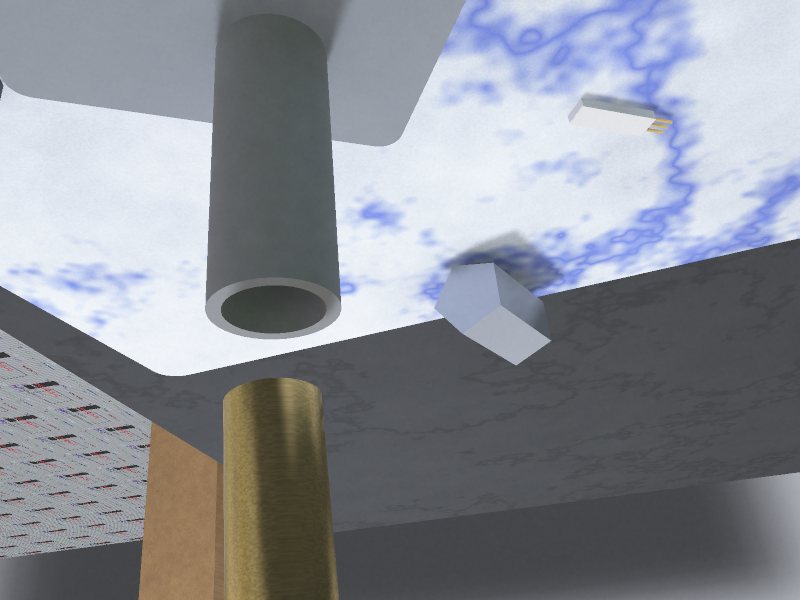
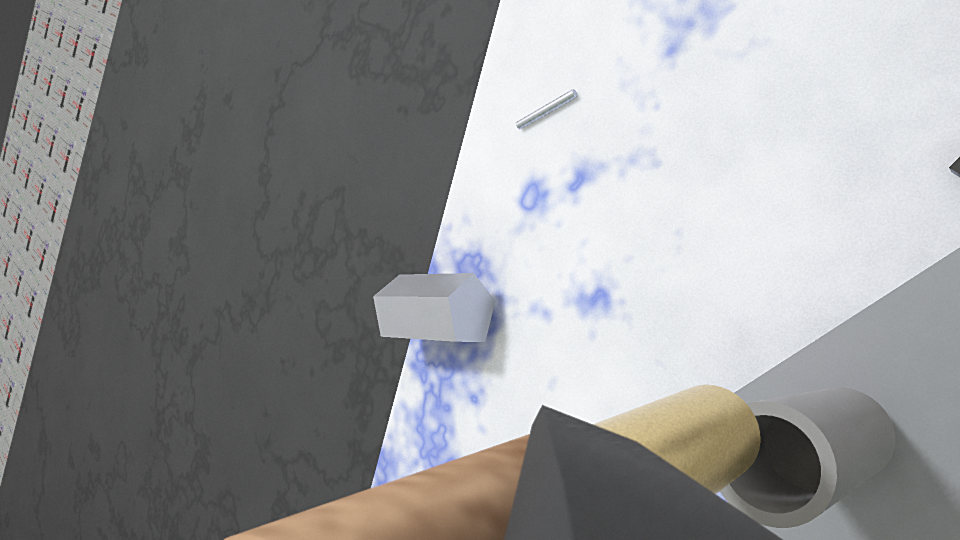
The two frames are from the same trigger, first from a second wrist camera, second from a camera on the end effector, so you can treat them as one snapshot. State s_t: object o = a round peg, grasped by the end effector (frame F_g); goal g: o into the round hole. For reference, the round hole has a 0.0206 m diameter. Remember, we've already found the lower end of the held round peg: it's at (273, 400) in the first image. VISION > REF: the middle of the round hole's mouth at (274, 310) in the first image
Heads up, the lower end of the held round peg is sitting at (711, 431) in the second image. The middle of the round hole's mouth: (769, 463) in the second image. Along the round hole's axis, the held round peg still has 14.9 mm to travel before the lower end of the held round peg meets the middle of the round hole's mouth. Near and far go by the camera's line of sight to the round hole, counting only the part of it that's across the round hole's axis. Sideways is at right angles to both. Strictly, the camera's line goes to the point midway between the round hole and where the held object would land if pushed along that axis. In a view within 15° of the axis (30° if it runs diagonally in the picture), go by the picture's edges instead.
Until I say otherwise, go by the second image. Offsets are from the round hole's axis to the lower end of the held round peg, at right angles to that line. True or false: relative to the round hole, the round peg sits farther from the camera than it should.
True
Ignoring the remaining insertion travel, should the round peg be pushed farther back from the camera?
No.
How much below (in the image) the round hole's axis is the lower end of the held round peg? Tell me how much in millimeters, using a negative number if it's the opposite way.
-9.5
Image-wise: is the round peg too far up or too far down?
Too far up
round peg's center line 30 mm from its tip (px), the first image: (280, 554)
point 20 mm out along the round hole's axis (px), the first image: (275, 407)
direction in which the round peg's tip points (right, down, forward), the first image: [-0.14, -0.83, 0.53]
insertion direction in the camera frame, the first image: [-0.09, -0.88, 0.46]
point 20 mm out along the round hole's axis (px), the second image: (736, 477)
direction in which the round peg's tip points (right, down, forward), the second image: [0.62, 0.00, 0.79]
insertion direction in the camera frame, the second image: [0.65, 0.09, 0.76]
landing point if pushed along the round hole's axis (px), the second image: (736, 425)
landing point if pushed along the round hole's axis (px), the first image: (272, 333)
